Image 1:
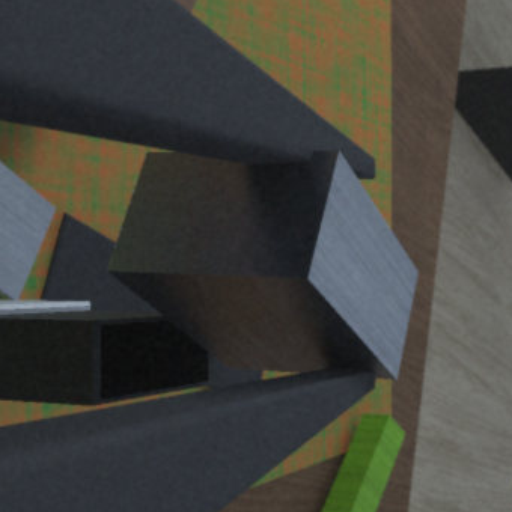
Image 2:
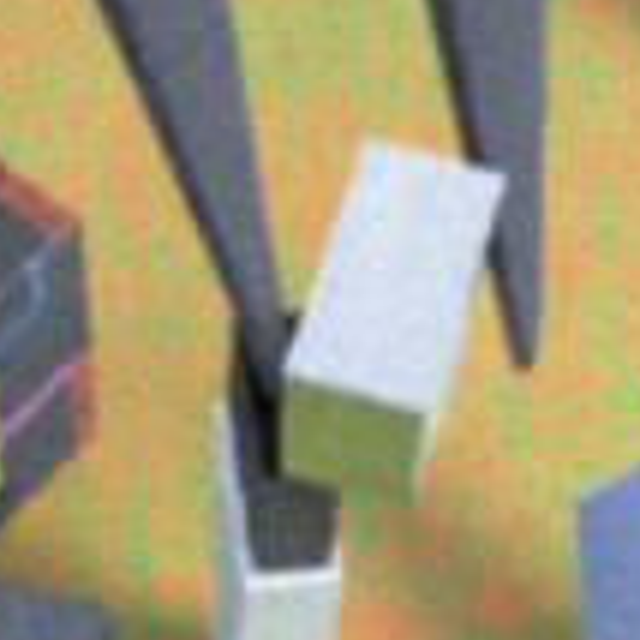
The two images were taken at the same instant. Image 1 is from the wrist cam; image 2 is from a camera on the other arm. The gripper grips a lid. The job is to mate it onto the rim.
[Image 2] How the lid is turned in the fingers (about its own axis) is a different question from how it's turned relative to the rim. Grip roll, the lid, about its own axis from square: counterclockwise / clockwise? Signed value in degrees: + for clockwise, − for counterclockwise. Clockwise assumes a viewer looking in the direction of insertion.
26
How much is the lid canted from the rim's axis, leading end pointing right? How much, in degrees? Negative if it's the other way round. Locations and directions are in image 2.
1
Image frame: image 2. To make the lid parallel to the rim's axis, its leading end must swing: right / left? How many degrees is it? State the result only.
1° left
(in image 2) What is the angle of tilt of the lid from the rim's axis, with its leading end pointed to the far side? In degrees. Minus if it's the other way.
4
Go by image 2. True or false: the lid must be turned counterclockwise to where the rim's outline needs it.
True
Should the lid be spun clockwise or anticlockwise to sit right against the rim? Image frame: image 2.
anticlockwise
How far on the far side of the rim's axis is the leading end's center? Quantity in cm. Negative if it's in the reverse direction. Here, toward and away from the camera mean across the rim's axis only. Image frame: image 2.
0.1
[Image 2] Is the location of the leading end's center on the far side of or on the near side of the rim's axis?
Far side
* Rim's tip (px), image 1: (159, 355)
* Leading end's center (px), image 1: (188, 268)
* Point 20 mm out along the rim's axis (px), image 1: (303, 360)
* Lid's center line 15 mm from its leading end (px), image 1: (300, 272)
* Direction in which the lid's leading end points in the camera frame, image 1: [-0.94, -0.03, 0.33]
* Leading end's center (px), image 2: (381, 382)
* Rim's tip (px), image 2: (285, 398)
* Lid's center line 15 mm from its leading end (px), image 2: (390, 315)
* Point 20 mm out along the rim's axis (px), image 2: (293, 299)
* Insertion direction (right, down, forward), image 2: [0.00, 0.40, 0.92]
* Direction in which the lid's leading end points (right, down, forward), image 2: [0.03, 0.34, 0.94]
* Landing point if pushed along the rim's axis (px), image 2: (379, 397)
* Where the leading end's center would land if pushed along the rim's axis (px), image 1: (166, 268)
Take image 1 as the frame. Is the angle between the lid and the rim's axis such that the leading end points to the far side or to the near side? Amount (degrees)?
3° to the near side
